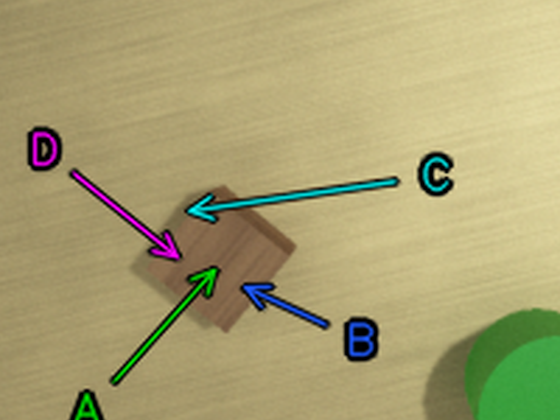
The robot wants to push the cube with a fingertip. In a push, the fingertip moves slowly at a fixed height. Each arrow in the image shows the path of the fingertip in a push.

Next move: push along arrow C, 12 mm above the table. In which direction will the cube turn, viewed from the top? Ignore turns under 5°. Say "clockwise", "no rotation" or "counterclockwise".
counterclockwise
